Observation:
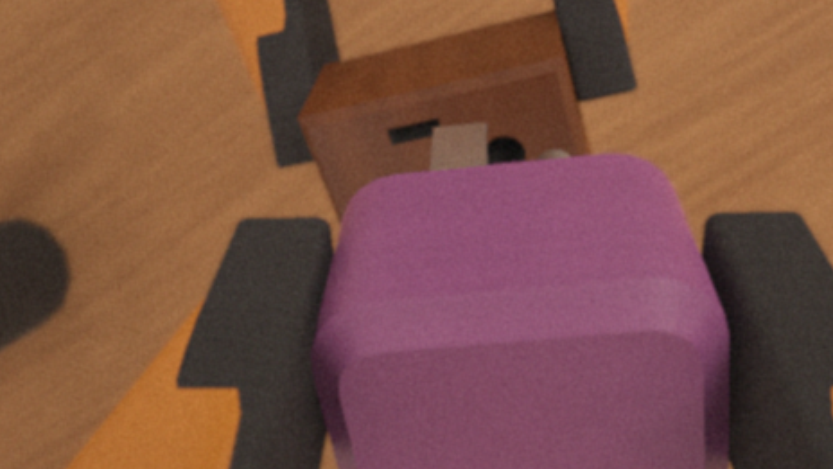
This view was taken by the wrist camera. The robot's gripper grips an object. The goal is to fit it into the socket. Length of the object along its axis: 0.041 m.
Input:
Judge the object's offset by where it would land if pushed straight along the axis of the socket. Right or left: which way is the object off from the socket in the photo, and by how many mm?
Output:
Right, 6 mm
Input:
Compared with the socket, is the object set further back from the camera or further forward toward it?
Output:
Further forward
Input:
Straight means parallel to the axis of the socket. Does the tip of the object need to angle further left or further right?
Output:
Further right
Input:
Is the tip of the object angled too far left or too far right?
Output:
Too far left
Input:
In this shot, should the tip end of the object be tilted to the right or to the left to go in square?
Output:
It should be tilted to the right.
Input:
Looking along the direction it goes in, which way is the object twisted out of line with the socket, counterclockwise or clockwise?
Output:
It's twisted 9° clockwise out of line.
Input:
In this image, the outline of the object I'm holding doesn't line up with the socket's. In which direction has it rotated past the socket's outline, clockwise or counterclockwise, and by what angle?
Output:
Clockwise, 9°.
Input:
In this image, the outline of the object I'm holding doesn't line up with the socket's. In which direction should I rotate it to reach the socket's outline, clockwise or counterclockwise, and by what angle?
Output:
Counterclockwise, 9°.
